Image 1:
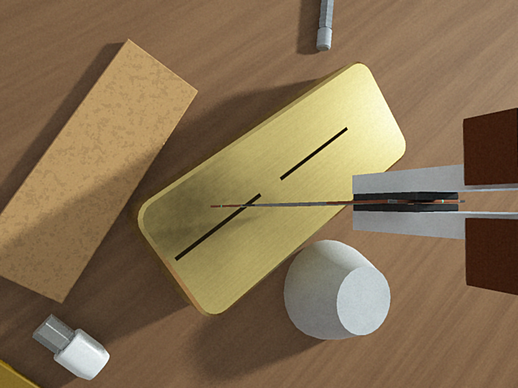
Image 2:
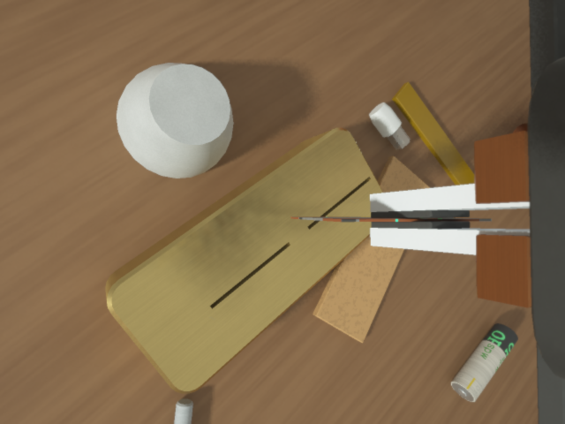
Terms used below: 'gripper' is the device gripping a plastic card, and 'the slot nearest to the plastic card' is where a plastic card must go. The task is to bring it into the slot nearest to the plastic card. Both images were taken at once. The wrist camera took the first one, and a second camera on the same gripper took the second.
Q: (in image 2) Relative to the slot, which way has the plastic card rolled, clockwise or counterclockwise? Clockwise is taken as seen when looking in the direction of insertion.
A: clockwise
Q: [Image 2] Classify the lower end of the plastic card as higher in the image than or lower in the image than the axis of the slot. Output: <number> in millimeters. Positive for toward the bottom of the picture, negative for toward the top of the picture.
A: 9.1
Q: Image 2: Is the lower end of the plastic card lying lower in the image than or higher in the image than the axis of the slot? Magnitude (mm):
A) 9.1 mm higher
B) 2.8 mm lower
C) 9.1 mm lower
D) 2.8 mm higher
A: C
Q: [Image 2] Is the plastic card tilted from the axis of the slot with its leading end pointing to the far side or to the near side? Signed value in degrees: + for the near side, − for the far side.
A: -16
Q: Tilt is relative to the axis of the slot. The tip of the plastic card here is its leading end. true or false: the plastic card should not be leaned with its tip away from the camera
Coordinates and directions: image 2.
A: true
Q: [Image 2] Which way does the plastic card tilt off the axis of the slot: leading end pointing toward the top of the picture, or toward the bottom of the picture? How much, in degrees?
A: 0°
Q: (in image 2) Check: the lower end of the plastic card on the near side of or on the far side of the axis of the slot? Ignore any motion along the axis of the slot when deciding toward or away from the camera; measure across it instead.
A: near side
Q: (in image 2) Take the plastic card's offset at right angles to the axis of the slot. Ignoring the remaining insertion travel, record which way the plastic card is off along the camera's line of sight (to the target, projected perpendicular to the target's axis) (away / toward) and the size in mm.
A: Toward, 13.1 mm
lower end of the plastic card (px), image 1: (256, 206)
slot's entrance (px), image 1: (220, 225)
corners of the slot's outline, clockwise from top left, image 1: (174, 257), (259, 193), (261, 196), (177, 260)
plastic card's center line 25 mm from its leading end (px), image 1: (294, 204)
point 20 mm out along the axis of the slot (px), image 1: (235, 227)
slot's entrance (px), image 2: (340, 201)
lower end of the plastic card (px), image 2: (338, 217)
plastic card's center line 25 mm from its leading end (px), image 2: (354, 218)
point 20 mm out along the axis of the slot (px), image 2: (361, 200)
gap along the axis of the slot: 15.9 mm
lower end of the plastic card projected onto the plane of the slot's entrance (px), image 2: (323, 217)
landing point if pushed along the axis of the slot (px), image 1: (243, 205)
